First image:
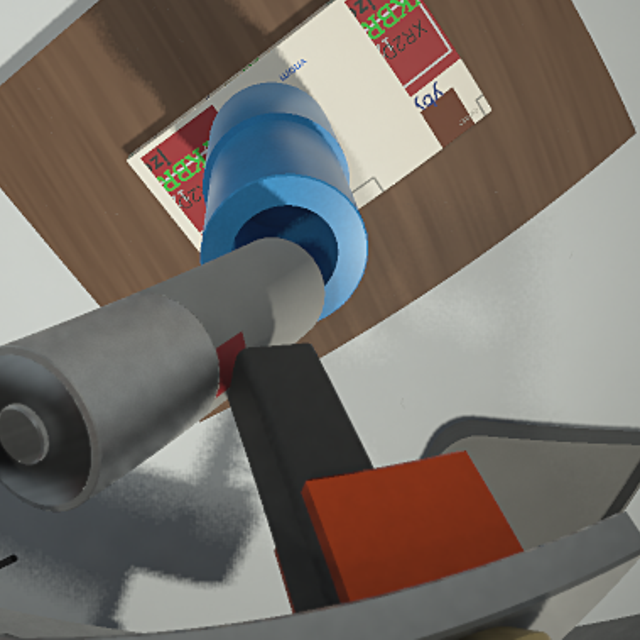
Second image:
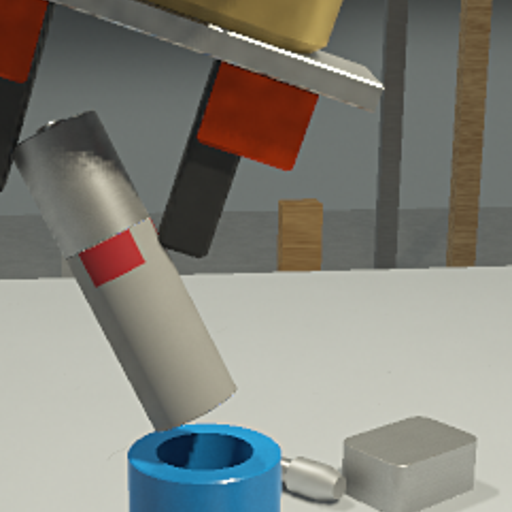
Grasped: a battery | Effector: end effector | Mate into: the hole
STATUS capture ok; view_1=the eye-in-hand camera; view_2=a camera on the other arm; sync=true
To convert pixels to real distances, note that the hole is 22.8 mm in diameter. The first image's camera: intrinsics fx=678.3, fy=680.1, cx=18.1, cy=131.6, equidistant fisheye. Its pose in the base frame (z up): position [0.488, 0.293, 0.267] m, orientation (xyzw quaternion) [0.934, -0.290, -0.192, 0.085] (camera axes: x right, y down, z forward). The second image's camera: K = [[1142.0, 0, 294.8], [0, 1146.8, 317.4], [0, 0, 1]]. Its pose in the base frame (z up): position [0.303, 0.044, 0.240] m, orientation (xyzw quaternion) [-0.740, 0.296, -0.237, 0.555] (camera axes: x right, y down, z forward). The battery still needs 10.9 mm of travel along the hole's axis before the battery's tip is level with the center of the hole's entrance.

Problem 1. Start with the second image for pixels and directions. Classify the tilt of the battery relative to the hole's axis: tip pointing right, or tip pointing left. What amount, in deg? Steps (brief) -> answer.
Tip at (196, 410)
50 mm back along its center line: (94, 212)
If it were straight, that would be at (196, 192)
The difference has a component of 103.5 px left
At about 4.59 px/mm, that's 103.5 / 4.59 = 22.5 mm
Its tail end leans asin(22.5 / 50) = 27° that way, so its tip points right
=> Right, 27 deg
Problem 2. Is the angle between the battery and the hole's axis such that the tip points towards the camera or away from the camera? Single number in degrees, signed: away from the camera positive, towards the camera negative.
-9
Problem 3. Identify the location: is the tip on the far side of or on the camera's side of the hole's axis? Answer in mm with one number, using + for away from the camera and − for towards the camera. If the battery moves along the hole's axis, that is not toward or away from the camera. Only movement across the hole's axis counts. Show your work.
The second image: tip at (196, 410), hole at (204, 450)
The first image: tip at (275, 290), hole at (284, 256)
Let g be the gap along the axis, d the offset away from the second image's camera, and s the offset to the right in the second image
s ≈ -1.9 mm
In the second image it looks 9.2 mm out along the axis: 0.92 g + 0.38 d = 9.2
In the first image it looks 6.3 mm out along the axis: 0.44 g - 0.86 d + 0.26 s = 6.3
Solving: g = 10.9 mm, d = -2.3 mm
=> -2.3
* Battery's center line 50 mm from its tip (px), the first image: (128, 378)
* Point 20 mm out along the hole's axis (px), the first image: (289, 304)
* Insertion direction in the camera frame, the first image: [0.31, -0.27, 0.91]
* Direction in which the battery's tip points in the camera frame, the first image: [0.69, -0.05, 0.72]
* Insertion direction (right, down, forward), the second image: [-0.02, 0.96, 0.27]
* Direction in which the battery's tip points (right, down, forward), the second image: [0.44, 0.89, 0.15]
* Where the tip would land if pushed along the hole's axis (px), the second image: (196, 454)
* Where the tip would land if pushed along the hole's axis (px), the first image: (273, 265)
